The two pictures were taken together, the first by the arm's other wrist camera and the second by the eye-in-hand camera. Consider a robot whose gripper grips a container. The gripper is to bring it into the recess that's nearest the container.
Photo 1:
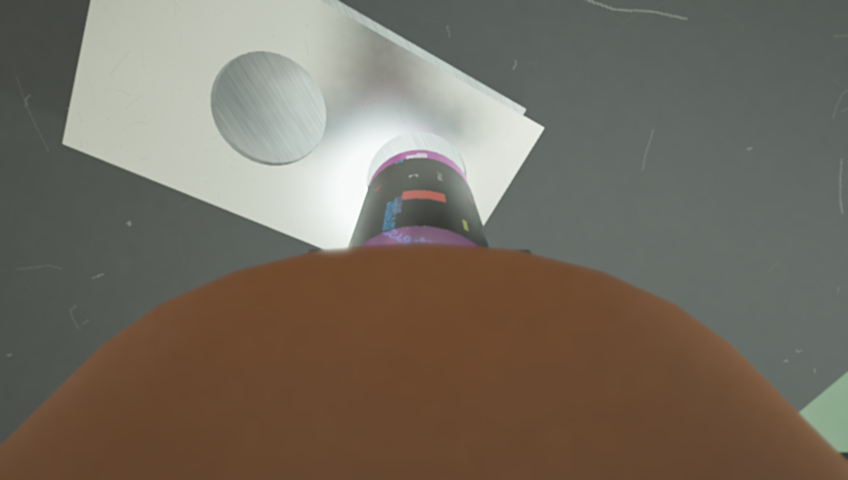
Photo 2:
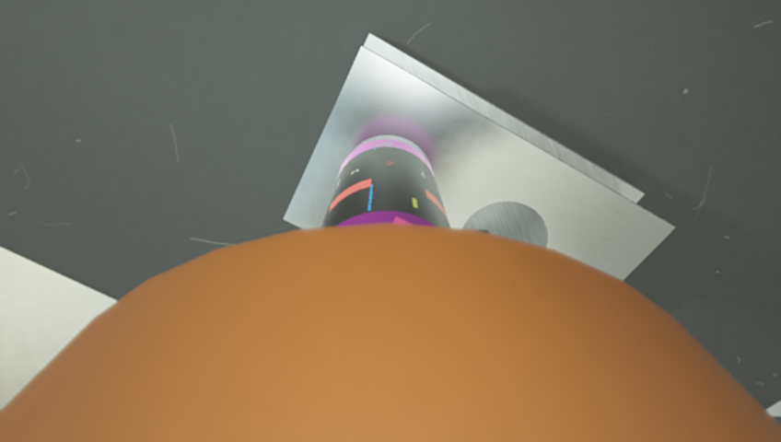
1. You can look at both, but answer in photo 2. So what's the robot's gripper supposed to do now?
Tilt the container's rear end 5° to the left, pivoting on its leading end. Shift the container 2.5 mm away from the viewer. Then slide it straight in.
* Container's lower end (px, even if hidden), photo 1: (419, 199)
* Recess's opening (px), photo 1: (417, 182)
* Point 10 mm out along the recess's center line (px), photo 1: (419, 190)
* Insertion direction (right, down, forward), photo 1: [-0.09, -0.43, 0.90]
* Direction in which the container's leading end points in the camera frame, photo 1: [-0.01, -0.44, 0.90]
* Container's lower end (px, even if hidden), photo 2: (386, 185)
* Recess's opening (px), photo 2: (387, 180)
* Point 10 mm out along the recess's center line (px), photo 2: (386, 188)
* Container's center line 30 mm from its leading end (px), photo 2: (386, 217)
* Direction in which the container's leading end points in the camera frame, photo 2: [-0.01, -0.44, 0.90]
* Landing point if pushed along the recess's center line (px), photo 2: (388, 175)
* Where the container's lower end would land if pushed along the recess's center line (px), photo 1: (416, 188)
